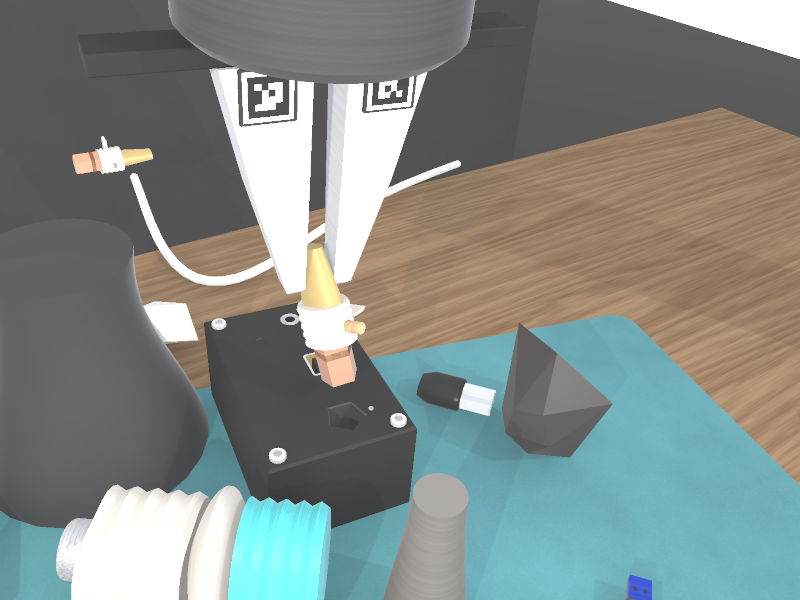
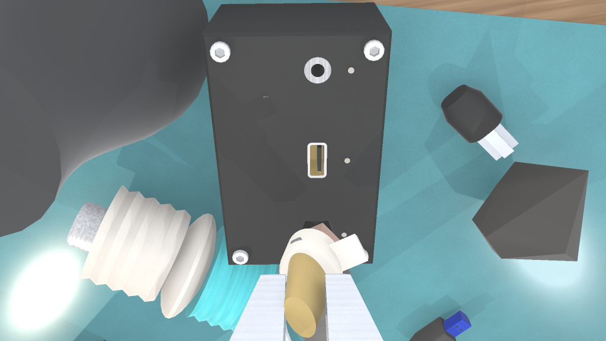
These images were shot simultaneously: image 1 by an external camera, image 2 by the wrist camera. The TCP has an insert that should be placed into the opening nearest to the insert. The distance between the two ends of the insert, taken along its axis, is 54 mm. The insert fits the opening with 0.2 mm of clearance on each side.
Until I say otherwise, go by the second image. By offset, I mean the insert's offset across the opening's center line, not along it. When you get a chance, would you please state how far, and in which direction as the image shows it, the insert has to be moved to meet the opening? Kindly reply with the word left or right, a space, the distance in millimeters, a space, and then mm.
left 1.0 mm
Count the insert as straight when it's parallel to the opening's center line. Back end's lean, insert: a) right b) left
b
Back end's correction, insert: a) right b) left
a
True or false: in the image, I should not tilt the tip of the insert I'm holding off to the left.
False
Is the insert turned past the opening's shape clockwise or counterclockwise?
counterclockwise
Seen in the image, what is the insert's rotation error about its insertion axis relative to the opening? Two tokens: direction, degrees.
anticlockwise 28
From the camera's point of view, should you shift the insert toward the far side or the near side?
The far side
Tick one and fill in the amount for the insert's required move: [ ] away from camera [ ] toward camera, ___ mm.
Away from camera, 7.3 mm
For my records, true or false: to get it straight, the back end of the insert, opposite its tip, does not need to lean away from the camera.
False
